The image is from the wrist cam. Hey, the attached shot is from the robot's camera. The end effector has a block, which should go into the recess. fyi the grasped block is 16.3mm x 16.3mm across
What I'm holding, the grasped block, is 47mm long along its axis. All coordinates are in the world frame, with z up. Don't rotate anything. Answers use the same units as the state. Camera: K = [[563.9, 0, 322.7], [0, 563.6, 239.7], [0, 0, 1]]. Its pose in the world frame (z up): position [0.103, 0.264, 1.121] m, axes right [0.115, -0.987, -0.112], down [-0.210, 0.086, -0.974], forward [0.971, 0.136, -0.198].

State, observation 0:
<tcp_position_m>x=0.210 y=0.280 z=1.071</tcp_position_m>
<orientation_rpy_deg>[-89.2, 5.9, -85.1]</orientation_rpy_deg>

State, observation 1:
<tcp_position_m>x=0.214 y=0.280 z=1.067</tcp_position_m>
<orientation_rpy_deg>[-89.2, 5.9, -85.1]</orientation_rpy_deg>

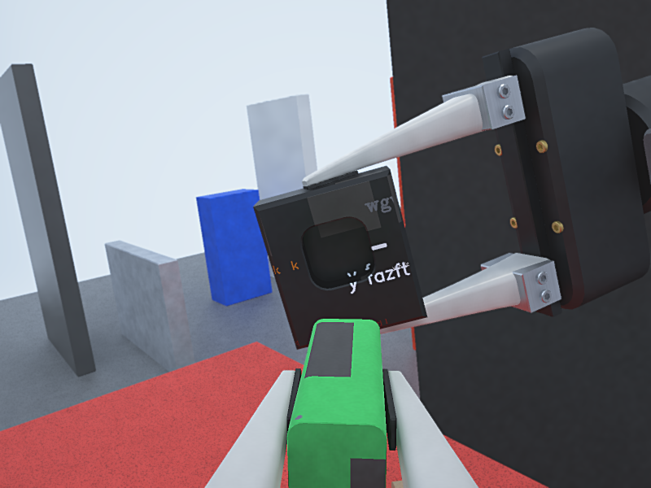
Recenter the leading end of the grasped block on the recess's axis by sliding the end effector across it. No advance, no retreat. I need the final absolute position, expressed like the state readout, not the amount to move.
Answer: x=0.214 y=0.281 z=1.075
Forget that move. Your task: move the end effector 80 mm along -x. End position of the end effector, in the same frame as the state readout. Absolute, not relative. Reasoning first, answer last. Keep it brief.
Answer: Now at x=0.214 y=0.280 z=1.067
Move by x=-0.080 y=0.000 z=0.000
x: 0.214 - 0.080 = 0.134
y: 0.280 + 0.000 = 0.280
z: 1.067 + 0.000 = 1.067
Answer: x=0.134 y=0.280 z=1.067
